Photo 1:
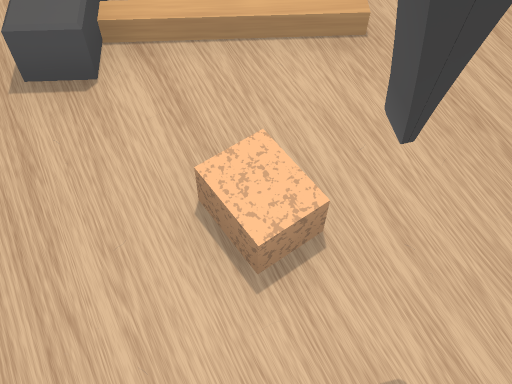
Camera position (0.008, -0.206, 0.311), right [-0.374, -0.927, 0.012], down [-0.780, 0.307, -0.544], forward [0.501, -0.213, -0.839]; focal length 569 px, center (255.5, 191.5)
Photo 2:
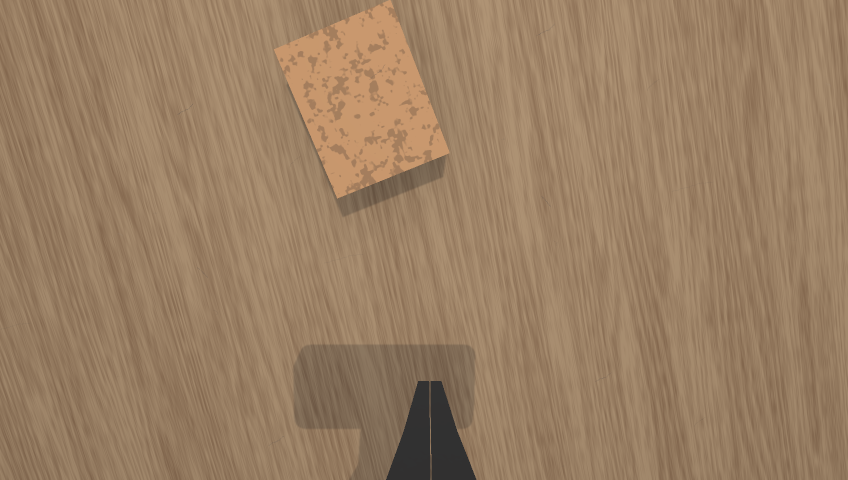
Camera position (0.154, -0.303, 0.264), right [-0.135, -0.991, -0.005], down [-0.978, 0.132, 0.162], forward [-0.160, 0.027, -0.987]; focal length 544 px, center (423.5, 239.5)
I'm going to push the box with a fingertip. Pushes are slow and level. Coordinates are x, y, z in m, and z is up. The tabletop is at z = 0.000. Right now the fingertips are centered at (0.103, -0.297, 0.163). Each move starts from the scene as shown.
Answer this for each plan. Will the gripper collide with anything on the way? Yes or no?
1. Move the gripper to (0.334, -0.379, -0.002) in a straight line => Yes
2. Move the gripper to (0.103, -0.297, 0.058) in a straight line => No
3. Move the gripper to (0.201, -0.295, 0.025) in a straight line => Yes
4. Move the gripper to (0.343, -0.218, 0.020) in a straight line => Yes
